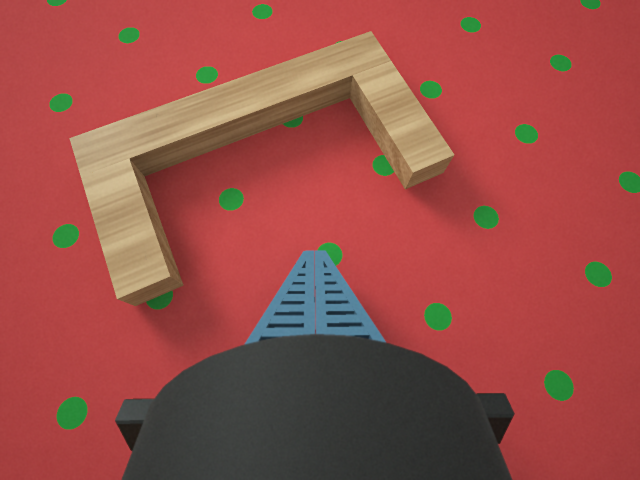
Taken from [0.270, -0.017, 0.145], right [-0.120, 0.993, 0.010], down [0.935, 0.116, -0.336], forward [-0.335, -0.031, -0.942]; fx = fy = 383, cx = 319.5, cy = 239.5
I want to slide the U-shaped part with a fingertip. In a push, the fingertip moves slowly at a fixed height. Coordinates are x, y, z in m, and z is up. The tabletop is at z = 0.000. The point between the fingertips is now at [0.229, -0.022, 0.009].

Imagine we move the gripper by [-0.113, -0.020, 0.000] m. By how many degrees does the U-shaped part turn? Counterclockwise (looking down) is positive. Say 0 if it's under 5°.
24

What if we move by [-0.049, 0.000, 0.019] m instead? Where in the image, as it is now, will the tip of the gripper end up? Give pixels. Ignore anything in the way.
[331, 116]

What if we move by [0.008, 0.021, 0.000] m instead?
[368, 284]
